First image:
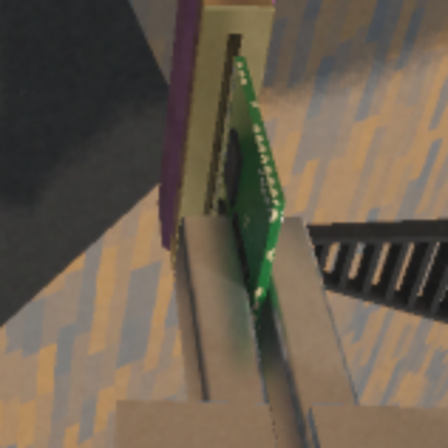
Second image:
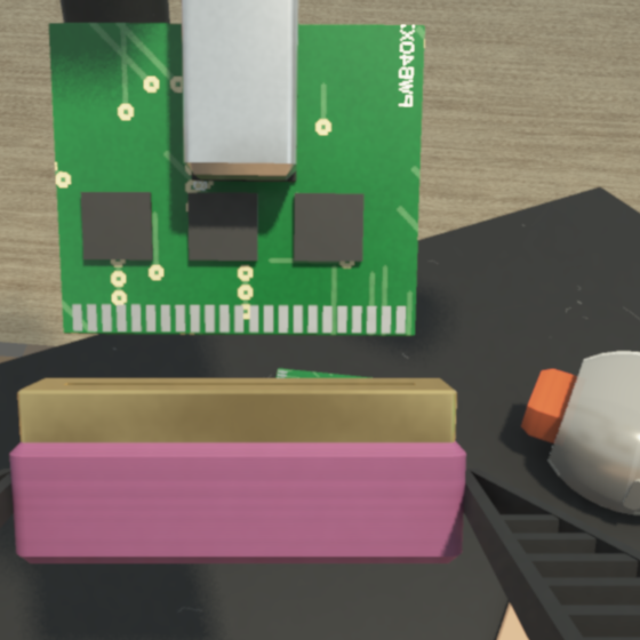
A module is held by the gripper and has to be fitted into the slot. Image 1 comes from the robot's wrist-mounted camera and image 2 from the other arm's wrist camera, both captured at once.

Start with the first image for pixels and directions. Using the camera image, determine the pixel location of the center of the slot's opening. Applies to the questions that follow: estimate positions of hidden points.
[217, 155]
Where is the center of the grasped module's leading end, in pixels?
[221, 176]
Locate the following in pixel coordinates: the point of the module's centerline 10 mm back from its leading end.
[227, 210]
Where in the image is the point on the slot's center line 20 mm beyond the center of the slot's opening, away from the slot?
[230, 222]
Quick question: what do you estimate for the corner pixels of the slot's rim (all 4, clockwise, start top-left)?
[228, 34], [242, 34], [208, 255], [197, 255]
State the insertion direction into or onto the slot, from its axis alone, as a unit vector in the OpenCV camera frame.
[0.04, -0.66, 0.75]
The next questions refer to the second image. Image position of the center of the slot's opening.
[240, 384]
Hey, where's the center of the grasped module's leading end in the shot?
[239, 334]
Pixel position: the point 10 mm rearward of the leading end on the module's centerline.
[238, 260]
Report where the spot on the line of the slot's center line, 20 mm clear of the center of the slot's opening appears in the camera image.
[238, 236]
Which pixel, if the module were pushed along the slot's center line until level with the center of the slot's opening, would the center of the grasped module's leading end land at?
[240, 383]
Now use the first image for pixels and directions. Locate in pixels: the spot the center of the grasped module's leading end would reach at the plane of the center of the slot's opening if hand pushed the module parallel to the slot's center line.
[217, 155]
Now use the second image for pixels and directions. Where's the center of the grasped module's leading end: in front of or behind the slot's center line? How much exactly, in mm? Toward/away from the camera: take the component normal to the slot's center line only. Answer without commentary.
0 mm
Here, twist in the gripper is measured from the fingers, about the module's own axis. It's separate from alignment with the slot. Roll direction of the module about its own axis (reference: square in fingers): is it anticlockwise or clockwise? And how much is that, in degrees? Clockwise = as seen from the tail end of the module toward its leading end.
0°
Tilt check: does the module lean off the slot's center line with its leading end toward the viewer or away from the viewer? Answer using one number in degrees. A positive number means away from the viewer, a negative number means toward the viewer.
0
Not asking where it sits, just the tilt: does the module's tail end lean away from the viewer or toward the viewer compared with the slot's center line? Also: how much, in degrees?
0°
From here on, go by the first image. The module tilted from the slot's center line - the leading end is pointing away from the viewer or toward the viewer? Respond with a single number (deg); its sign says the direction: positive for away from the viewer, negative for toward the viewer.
0
